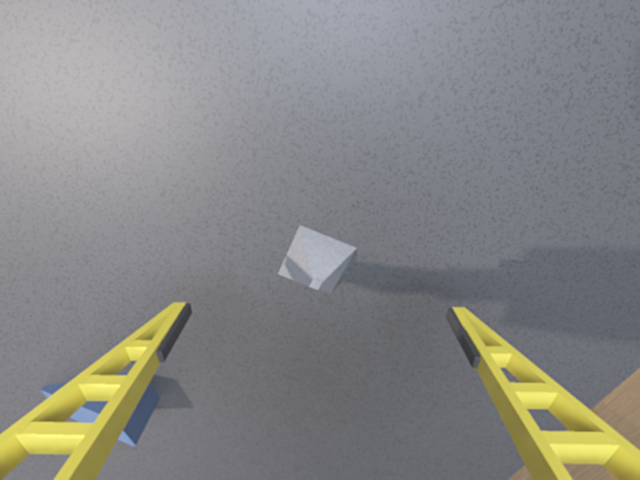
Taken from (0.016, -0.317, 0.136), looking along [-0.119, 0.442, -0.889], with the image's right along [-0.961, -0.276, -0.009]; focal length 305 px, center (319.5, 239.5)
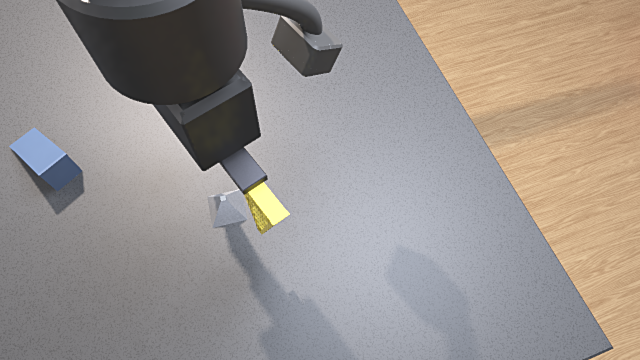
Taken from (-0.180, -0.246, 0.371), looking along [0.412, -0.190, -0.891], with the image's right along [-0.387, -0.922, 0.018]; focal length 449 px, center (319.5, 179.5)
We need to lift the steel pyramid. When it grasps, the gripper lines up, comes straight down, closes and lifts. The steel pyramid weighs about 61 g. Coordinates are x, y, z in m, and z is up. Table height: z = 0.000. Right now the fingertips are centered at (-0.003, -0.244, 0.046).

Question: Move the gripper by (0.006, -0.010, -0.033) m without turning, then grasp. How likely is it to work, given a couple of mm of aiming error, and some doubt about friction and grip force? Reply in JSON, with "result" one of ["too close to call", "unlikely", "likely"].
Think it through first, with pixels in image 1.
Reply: Open fingertips: (208, 240) and (418, 244)
Their height above the table: 0.013 m
Way in: clear.
Between the pads: nothing. They close 0.006 m to the side of it.
Answer: {"result": "unlikely"}
